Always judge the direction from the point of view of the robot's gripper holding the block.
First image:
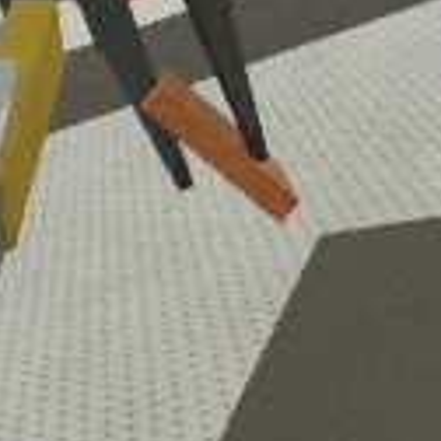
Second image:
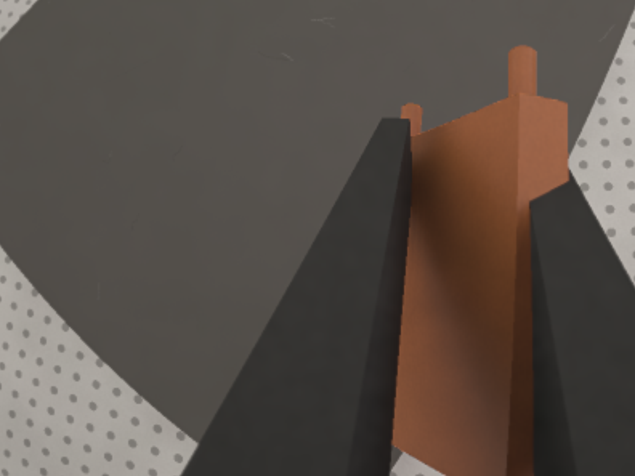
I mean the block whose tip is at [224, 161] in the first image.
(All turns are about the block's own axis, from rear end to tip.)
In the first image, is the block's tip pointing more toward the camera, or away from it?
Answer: toward
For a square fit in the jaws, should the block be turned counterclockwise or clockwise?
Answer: counterclockwise
